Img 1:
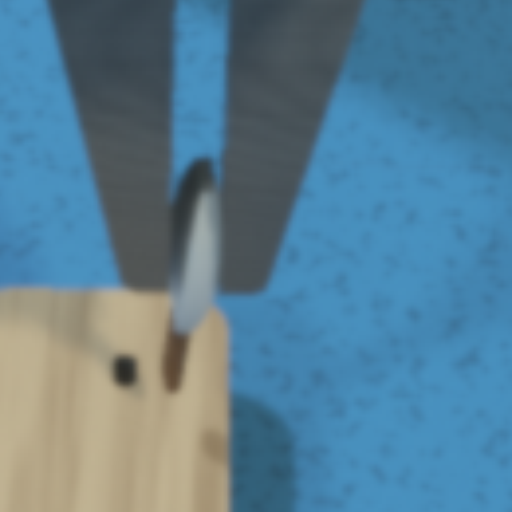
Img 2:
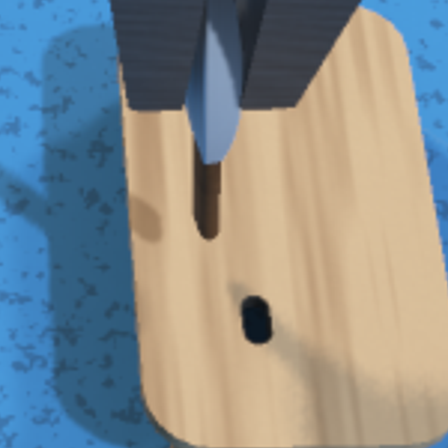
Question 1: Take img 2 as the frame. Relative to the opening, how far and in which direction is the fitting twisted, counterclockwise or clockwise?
It's twisted 10° counterclockwise.

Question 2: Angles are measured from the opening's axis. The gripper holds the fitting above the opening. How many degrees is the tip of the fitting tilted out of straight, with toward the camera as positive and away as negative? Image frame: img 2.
+7°

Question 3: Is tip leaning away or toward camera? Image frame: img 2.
toward

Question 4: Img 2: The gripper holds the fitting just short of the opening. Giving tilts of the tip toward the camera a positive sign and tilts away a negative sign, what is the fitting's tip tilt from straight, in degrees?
+7°

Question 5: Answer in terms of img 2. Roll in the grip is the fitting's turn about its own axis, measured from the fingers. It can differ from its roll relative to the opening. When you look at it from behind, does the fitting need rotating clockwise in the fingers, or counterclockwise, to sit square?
clockwise

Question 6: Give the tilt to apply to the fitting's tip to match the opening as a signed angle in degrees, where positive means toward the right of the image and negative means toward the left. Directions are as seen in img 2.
-8°

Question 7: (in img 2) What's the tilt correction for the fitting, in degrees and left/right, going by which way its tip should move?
8° left

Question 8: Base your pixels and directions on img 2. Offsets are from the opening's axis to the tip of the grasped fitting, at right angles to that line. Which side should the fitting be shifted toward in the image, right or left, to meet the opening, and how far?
Right, 7.2 mm

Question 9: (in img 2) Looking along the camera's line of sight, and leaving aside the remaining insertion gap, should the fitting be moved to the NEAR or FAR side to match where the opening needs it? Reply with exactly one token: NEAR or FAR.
NEAR

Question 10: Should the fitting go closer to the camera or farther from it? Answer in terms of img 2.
Closer

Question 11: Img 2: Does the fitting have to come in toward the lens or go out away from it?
in
